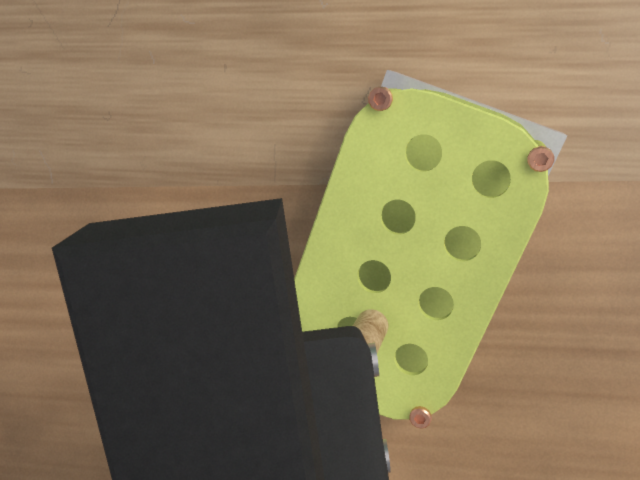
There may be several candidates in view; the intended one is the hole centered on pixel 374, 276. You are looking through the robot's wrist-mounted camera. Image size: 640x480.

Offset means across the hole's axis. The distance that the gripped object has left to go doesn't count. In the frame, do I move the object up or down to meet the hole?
up
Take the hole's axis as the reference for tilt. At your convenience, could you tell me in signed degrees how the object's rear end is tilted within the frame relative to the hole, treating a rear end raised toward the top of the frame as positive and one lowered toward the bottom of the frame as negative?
-4°
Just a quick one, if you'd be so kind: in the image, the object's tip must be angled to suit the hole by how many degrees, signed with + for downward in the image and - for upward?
+4°
